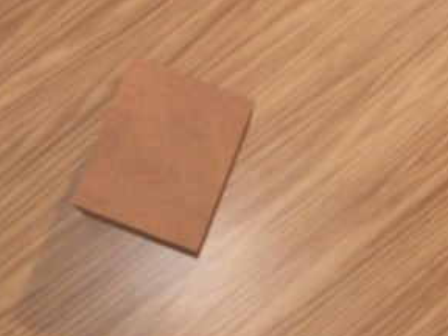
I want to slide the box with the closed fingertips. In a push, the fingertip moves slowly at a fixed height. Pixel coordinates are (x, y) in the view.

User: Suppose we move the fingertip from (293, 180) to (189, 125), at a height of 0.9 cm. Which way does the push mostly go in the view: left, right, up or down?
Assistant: left

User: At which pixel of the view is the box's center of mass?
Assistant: (166, 160)

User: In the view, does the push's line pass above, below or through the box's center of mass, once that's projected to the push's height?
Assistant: Above it

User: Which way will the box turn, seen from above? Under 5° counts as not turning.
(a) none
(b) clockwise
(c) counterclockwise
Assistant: c
